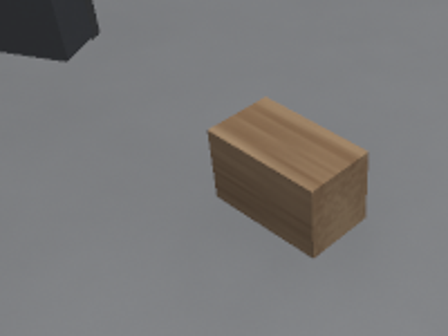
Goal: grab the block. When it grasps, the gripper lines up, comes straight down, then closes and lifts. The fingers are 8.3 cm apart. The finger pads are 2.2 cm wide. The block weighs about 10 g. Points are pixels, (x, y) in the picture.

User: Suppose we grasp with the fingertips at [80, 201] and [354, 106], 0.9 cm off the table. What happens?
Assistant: It's held firmly, and lifts cleanly.
